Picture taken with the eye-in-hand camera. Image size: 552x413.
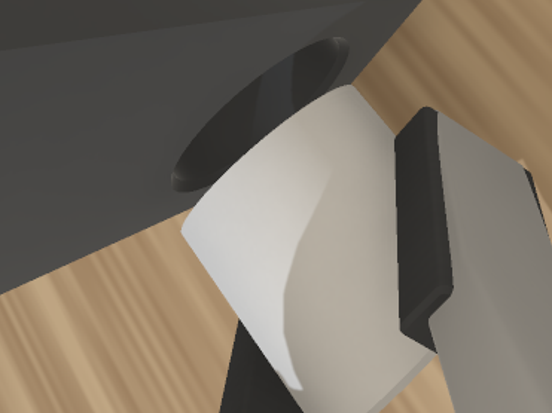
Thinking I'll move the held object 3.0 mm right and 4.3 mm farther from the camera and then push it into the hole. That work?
Not yet. Tilt the held object's rear end 3° closer to the camera, pivoting on its leading end. Then make that move, and guide it straight in.
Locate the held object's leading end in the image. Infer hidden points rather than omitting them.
[273, 158]
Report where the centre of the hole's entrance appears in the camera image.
[266, 114]
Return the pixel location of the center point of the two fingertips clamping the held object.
[380, 244]
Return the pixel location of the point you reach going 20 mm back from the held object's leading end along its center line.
[366, 280]
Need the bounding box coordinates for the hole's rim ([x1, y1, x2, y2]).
[178, 42, 343, 186]
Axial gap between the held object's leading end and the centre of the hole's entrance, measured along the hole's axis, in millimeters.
6.7 mm
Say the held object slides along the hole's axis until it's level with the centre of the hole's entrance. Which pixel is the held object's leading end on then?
[244, 121]
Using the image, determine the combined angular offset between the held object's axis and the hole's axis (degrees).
3
